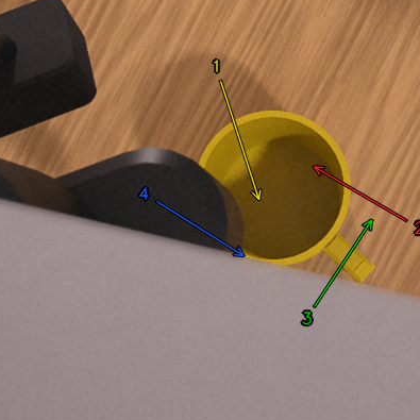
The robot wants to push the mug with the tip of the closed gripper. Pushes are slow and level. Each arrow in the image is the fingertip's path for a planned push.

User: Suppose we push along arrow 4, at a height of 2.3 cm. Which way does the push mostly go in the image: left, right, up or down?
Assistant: right

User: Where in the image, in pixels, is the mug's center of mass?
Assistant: [284, 202]

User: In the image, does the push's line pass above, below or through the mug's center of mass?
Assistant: Below it

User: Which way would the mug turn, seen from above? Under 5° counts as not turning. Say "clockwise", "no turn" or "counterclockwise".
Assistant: counterclockwise
